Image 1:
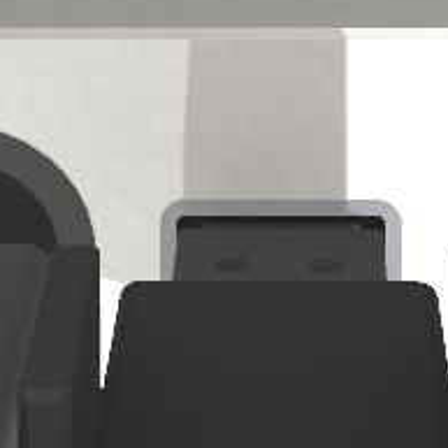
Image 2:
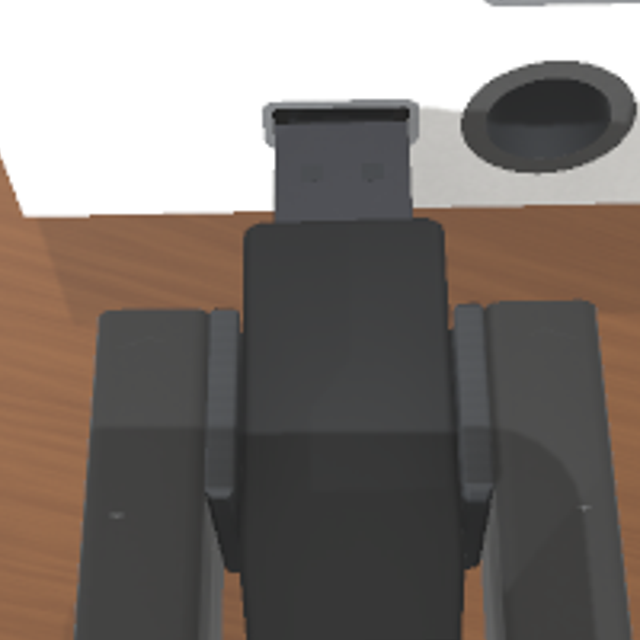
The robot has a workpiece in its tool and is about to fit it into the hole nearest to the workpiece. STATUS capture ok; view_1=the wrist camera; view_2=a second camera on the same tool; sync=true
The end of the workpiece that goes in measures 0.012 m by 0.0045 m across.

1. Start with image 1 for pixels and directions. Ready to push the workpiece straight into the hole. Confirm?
Yes. It's lined up and straight, so slide it straight in.
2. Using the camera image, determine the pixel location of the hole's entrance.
(280, 254)
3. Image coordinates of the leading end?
(280, 264)
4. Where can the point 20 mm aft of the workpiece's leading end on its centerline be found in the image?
(277, 420)
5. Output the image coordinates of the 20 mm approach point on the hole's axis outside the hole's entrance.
(281, 406)
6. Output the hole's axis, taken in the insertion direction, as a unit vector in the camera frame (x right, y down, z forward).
[0.00, -0.17, 0.98]
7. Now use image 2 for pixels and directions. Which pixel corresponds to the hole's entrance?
(341, 124)
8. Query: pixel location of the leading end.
(341, 136)
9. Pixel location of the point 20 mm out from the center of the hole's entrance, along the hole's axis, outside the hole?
(343, 311)
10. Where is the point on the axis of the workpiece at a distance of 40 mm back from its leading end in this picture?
(351, 546)
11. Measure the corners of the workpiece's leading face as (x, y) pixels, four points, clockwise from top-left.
(274, 122), (408, 118), (407, 150), (277, 154)
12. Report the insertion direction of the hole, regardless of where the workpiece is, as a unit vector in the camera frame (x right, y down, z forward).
[-0.01, -0.89, 0.45]
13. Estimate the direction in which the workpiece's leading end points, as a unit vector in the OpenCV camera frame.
[-0.02, -0.89, 0.45]
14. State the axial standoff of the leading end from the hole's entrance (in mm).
1 mm
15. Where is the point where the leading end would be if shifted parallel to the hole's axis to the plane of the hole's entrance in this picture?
(341, 124)
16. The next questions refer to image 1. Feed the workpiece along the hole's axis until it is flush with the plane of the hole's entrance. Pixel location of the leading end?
(280, 254)
